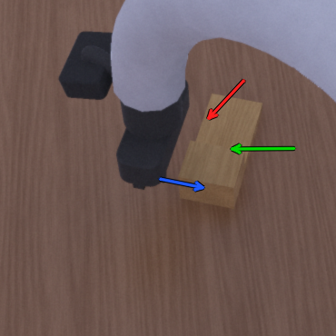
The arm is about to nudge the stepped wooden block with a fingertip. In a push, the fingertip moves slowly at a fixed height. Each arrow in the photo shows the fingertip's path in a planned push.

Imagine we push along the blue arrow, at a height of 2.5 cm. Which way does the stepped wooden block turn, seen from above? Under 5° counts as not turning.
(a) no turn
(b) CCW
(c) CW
b

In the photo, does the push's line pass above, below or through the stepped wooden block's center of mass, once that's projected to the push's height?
Below it
